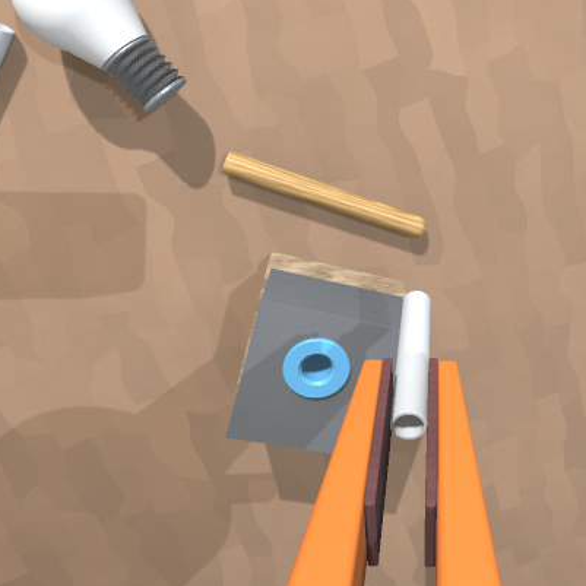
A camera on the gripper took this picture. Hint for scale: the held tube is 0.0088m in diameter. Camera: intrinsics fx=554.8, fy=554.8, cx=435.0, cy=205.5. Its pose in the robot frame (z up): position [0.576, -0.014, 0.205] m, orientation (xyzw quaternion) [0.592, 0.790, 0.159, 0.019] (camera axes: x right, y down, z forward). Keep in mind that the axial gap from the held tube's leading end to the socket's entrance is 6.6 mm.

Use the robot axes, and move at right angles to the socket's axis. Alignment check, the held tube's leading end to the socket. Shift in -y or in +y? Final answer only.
-y

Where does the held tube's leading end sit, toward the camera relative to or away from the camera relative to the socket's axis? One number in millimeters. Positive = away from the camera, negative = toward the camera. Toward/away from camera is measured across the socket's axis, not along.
-23.7

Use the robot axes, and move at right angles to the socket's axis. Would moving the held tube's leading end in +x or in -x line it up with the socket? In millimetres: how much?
+x, 33.4 mm

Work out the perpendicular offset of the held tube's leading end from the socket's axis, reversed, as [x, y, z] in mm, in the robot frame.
[33.4, -23.5, 0.0]

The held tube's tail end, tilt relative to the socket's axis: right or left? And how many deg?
Left, 10 degrees

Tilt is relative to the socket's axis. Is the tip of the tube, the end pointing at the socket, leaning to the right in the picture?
Yes

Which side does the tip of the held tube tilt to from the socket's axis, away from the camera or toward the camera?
Toward

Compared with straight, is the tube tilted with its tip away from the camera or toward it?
It's tilted with its tip toward the camera.

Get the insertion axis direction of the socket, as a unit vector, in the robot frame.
[0.00, 0.00, -1.00]

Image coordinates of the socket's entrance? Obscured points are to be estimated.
(316, 369)

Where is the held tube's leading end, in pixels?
(416, 302)

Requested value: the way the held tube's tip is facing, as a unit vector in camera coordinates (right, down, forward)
[0.01, -0.41, 0.91]

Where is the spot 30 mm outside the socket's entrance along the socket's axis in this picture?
(311, 430)

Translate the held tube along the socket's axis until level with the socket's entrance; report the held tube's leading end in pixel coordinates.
(414, 293)
